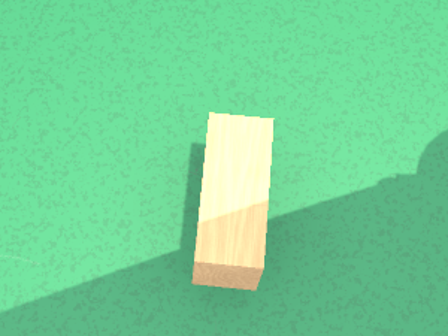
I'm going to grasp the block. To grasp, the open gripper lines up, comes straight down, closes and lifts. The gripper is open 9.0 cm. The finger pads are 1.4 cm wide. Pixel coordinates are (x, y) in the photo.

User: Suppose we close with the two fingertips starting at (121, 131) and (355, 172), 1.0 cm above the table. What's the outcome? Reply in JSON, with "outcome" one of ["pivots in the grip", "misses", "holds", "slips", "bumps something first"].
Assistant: {"outcome": "holds"}
